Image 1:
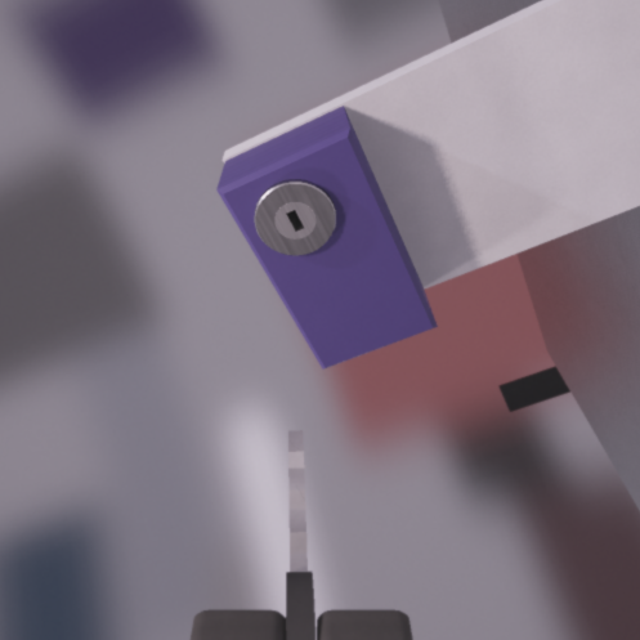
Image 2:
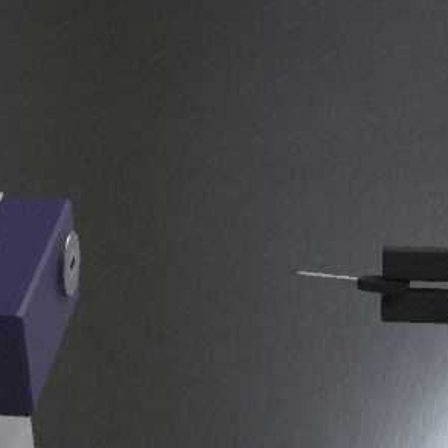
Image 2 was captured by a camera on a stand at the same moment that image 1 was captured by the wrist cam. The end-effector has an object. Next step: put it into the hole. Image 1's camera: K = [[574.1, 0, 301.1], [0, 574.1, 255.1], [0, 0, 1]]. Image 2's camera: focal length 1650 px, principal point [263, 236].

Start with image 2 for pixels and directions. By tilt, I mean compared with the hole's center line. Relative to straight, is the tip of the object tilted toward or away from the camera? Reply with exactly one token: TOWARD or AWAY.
AWAY
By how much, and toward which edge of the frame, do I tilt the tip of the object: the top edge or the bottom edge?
3° toward the bottom edge
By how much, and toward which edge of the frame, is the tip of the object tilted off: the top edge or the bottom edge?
3° toward the top edge
